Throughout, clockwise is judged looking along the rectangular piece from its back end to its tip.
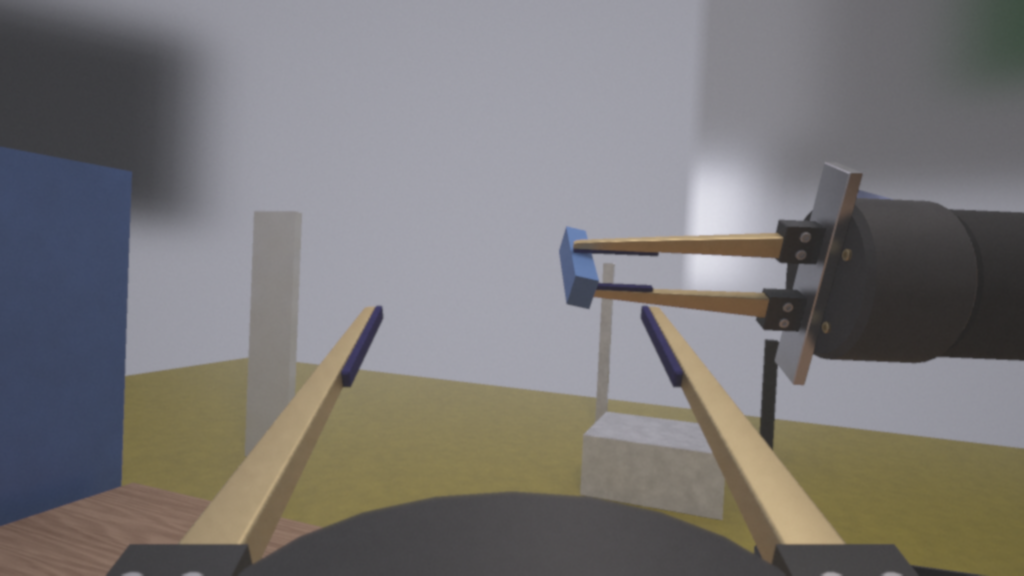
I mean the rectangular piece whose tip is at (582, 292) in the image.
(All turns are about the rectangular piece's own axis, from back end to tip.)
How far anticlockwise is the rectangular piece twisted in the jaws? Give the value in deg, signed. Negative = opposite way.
11
